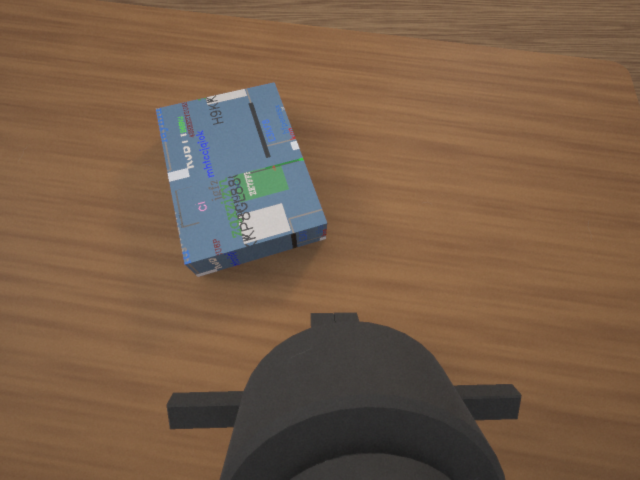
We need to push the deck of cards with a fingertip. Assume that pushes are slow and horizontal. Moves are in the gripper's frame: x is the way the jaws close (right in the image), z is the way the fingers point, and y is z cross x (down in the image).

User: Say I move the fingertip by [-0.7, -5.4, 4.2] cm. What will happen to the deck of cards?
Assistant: It slides, and turns counterclockwise by about 15° (seen from above).

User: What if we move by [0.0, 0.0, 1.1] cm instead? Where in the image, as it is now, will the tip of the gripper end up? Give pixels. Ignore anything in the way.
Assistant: [331, 310]
